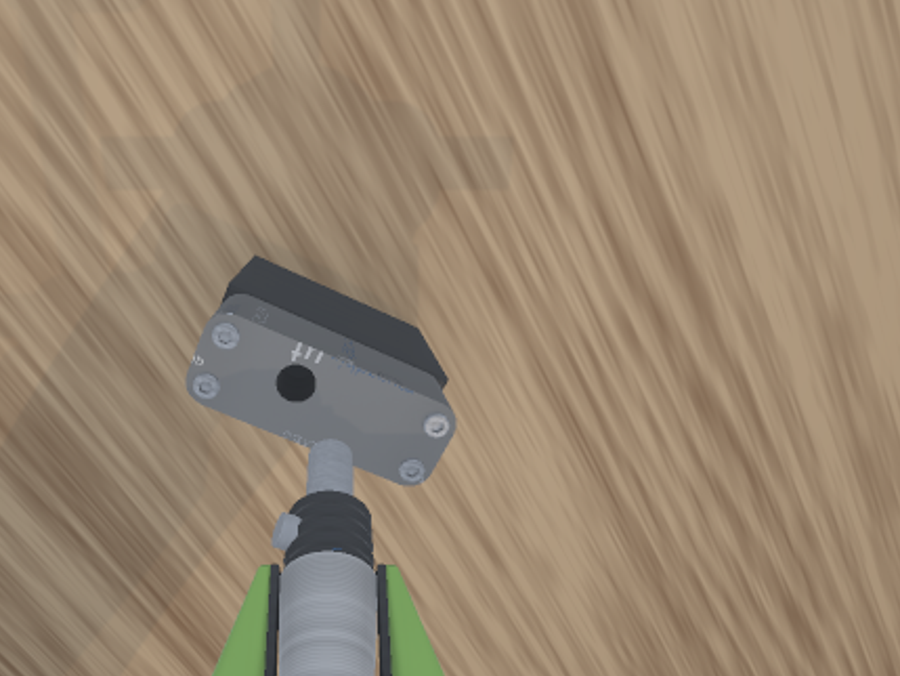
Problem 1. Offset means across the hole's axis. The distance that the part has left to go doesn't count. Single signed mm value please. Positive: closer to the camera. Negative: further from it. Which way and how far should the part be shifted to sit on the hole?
8
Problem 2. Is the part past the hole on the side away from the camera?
Yes
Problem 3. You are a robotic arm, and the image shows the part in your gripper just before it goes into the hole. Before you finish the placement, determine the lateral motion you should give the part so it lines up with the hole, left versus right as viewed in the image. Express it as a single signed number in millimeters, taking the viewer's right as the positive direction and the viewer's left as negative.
-9 mm
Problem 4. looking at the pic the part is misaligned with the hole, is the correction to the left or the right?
to the left
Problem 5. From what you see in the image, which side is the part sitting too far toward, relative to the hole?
The right
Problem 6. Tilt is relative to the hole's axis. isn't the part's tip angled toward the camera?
yes
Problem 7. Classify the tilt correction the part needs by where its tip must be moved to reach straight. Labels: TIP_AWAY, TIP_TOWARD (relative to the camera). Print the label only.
TIP_AWAY
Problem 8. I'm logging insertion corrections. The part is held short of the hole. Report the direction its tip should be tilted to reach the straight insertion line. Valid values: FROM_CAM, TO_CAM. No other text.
FROM_CAM
